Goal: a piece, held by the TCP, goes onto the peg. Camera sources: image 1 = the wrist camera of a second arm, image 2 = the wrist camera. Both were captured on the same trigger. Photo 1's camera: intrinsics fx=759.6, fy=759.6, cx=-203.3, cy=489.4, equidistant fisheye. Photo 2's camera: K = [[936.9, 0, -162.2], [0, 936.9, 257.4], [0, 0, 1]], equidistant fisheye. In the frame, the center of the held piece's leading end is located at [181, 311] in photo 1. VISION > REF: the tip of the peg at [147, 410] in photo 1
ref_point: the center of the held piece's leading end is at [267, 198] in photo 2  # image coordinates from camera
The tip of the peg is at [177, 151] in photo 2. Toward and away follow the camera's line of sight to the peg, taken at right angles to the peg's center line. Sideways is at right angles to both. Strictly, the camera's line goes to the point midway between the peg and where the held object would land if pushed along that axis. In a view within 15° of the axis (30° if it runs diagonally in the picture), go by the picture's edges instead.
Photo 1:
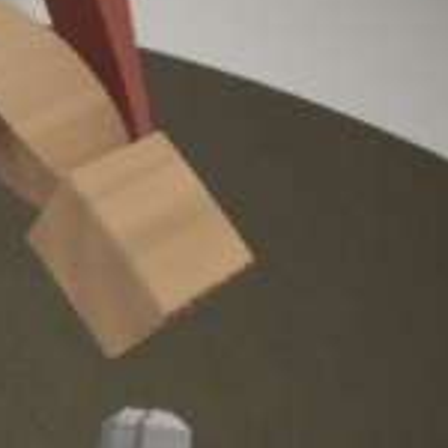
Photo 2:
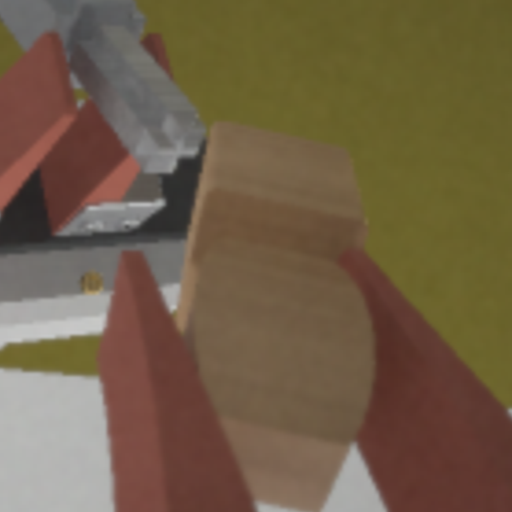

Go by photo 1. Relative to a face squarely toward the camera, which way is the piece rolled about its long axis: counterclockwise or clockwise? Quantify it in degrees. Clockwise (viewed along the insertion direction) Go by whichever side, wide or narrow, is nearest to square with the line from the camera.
Counterclockwise, 36°
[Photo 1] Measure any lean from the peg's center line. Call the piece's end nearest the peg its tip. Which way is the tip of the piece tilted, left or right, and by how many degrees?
Right, 37 degrees
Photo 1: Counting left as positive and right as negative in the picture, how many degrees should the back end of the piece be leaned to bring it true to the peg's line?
-37°
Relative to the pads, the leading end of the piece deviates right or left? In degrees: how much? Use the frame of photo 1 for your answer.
Right, 24°
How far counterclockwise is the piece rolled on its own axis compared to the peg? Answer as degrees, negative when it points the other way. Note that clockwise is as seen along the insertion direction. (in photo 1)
8
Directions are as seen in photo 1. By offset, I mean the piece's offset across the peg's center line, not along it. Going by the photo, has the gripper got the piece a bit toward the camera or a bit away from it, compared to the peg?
A bit away from the camera, 5 mm.
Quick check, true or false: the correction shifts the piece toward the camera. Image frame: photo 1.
True
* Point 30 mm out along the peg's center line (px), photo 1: [153, 182]
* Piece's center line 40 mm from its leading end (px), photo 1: [8, 81]
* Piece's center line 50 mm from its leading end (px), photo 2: [267, 454]
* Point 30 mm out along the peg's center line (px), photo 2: [292, 309]
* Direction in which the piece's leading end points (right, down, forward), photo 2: [0.38, -0.47, 0.79]
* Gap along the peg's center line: 14 mm
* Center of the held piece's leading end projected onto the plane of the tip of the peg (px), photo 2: [215, 134]
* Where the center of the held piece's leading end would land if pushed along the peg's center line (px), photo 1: [176, 415]
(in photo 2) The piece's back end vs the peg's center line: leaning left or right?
Left
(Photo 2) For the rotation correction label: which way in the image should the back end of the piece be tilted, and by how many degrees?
Right, 15°
